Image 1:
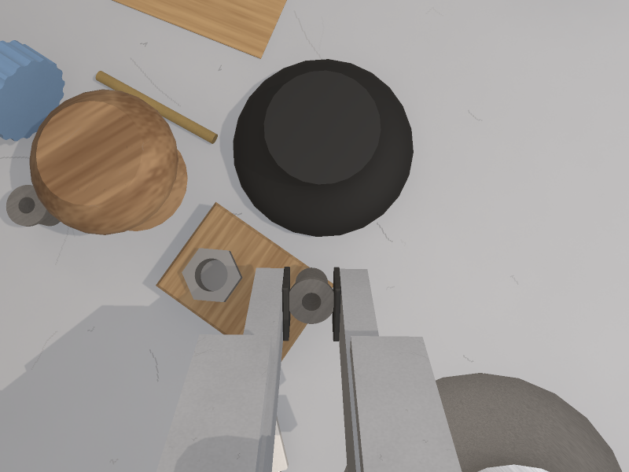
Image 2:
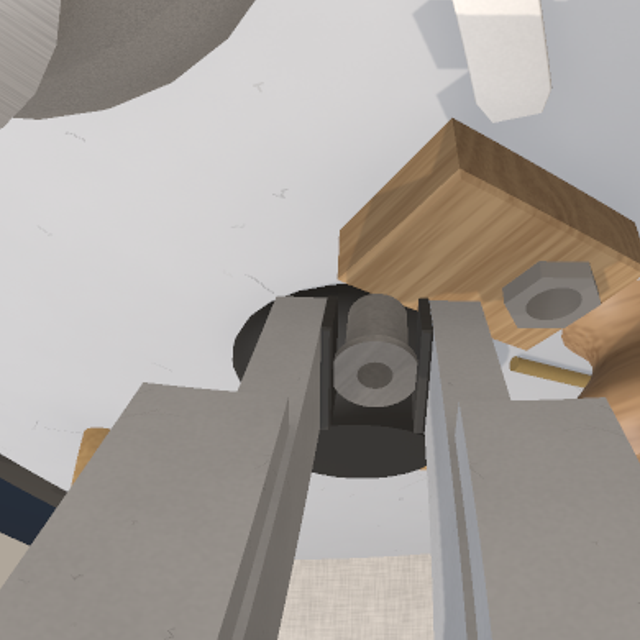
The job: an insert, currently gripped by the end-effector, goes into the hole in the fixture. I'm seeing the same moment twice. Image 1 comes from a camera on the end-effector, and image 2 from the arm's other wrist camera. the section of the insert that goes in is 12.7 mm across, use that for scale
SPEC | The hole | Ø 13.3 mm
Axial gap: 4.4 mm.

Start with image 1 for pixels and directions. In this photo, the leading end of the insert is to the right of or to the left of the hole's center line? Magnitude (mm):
40 mm right
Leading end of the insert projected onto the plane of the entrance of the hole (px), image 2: (377, 300)
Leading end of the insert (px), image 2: (377, 317)
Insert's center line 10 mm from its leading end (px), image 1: (311, 292)
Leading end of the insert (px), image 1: (311, 283)

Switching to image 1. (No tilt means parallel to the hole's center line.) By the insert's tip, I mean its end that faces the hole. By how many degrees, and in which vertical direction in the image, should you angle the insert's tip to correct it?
21° down

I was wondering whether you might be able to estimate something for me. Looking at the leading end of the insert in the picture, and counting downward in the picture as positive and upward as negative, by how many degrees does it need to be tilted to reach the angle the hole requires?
+21°
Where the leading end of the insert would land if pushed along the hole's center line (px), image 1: (312, 283)
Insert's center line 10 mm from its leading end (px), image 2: (376, 346)

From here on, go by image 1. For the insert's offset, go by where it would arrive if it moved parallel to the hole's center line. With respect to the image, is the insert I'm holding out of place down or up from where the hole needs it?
down

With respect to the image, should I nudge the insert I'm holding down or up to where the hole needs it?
up
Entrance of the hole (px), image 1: (211, 274)
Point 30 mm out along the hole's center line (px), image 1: (192, 272)
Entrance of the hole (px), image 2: (554, 304)
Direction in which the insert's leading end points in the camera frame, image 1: [0.00, -0.27, 0.96]
